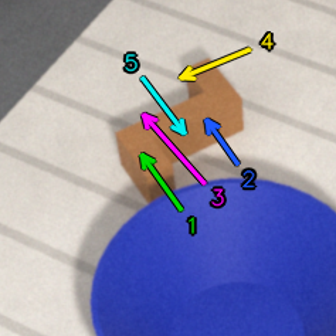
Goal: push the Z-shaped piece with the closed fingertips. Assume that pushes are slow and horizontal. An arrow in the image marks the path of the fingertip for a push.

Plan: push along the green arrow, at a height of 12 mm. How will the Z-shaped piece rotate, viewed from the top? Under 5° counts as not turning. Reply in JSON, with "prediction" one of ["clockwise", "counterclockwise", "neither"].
{"prediction": "clockwise"}
